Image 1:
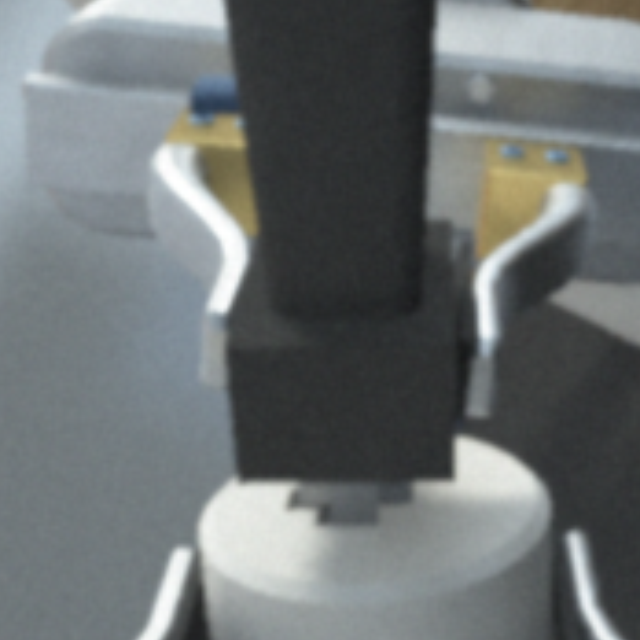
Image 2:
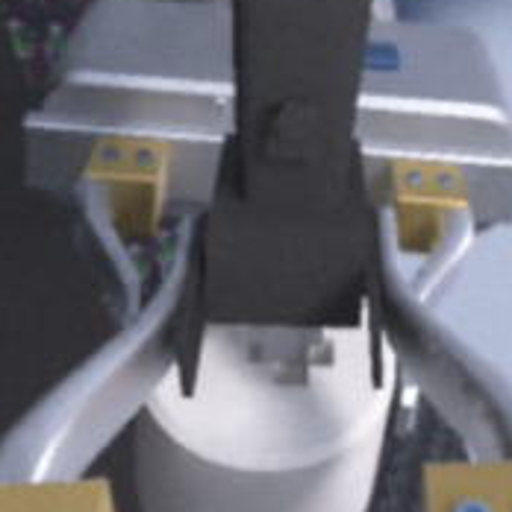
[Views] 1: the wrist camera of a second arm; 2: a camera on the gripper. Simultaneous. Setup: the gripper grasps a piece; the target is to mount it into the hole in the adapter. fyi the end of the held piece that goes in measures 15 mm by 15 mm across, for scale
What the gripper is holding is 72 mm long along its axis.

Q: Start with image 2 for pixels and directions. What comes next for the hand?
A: Swing the piece's tail end 3° right and 12° to the near side, pivoting on its leading end. Shift the piece 2.3 mm right and 1.6 mm to the near side. Then push it straight in.

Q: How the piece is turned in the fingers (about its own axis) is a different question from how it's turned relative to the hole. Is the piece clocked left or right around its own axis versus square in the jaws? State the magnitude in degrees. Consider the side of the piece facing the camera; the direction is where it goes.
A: right, 1°

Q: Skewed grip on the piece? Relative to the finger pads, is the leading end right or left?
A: left

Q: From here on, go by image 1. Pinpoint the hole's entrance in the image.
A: [344, 496]

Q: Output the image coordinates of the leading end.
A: [358, 490]

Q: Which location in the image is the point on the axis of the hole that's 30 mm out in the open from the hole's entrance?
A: [329, 286]

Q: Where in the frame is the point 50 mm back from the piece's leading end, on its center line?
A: [343, 145]

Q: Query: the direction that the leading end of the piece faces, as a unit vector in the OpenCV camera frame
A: [0.00, 0.89, 0.45]

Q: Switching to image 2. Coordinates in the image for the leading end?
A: [281, 335]

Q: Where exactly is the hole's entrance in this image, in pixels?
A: [291, 350]

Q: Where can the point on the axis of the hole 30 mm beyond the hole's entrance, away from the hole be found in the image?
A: [307, 229]

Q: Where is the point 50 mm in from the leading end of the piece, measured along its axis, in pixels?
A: [296, 85]

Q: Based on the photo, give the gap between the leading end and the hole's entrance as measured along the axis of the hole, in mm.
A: 1.8 mm

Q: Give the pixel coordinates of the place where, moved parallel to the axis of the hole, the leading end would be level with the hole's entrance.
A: [280, 341]

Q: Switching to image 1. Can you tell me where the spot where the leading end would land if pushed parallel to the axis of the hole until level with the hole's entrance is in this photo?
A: [359, 502]

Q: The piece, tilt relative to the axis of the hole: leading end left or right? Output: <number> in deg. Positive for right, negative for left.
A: -1
